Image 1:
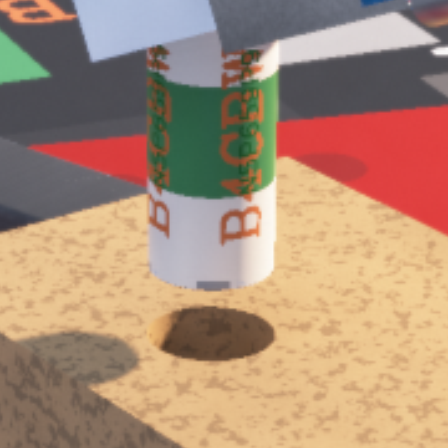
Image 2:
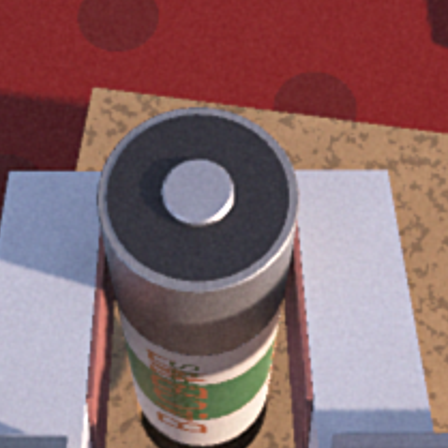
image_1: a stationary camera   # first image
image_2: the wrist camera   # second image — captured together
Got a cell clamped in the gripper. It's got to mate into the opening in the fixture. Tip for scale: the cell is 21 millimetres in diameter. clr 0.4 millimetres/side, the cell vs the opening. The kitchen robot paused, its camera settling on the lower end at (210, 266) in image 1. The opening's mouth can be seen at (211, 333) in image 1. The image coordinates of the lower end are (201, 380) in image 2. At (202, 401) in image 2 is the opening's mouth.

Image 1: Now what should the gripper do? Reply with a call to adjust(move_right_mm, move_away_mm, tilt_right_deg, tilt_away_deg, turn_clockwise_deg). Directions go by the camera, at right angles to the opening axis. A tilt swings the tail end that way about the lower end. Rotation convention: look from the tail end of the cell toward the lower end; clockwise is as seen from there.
adjust(0.2, 0.0, 0, 0, 0)
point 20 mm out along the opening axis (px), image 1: (212, 223)
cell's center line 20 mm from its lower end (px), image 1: (211, 153)
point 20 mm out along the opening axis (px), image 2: (202, 367)
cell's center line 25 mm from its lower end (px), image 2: (200, 331)
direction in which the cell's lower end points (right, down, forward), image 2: [-0.01, 0.36, 0.93]
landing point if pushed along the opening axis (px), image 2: (201, 400)
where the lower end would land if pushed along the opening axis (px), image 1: (210, 333)
